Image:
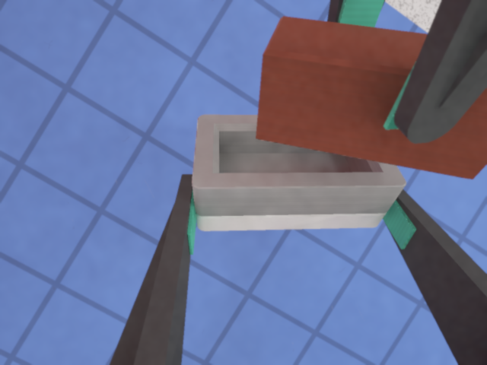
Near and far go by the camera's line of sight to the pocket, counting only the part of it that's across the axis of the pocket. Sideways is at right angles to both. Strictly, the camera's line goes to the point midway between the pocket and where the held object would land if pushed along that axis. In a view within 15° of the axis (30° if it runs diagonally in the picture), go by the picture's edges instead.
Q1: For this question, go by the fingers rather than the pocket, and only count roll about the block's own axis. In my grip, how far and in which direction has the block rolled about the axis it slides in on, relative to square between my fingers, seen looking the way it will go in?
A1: 25° clockwise
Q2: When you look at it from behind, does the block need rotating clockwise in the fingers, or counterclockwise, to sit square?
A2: counterclockwise
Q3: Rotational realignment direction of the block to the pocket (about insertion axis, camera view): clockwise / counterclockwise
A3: counterclockwise
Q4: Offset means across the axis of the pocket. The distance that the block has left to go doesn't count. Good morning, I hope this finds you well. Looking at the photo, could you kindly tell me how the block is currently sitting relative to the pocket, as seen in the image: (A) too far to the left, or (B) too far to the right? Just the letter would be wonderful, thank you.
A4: B
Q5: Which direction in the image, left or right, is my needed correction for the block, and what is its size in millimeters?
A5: Left, 17.0 mm
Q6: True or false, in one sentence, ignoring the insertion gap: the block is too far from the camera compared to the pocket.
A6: False, it is not too far from the camera.
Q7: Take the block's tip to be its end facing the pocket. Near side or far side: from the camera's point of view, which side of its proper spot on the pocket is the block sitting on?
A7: Near side
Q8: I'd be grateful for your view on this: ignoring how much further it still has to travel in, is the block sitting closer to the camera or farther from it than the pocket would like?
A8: closer
